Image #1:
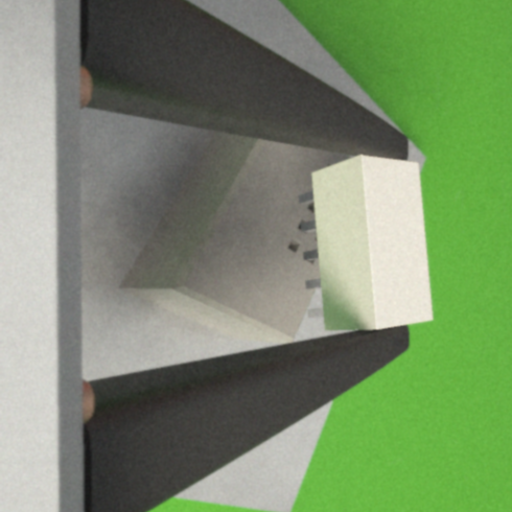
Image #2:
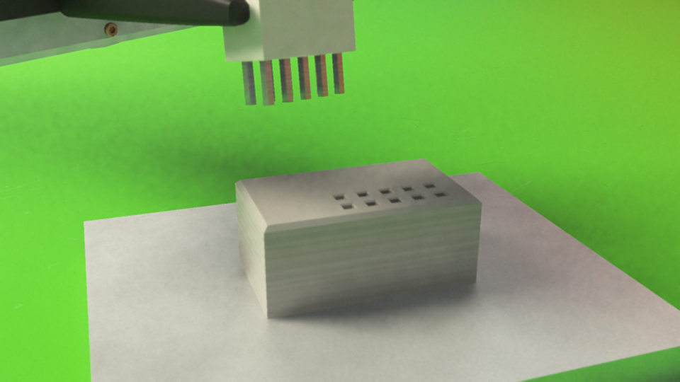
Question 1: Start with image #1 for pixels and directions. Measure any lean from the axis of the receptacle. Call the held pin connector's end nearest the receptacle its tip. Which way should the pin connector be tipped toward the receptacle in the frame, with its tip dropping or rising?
rising
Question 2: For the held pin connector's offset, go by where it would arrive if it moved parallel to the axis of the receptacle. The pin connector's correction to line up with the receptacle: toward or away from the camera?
Away
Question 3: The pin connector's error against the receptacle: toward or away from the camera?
Toward
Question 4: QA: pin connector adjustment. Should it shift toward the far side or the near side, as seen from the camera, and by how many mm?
Far side, 28 mm
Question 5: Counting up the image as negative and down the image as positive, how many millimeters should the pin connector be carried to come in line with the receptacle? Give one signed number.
-14 mm
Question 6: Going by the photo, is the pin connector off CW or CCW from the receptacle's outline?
It's off 30° CCW.
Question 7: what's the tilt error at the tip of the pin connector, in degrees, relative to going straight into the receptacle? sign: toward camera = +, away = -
-9°
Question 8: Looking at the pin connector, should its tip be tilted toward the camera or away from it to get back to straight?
toward
